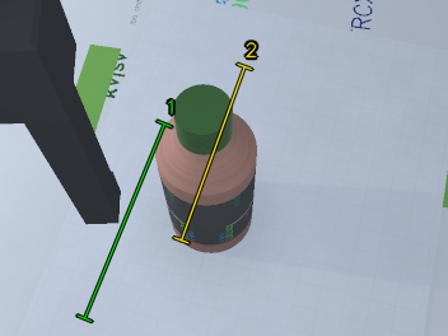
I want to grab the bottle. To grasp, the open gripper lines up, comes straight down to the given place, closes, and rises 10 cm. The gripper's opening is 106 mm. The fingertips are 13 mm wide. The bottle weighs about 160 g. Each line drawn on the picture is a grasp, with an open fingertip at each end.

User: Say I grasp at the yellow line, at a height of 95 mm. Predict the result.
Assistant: It's held firmly, and lifts cleanly.
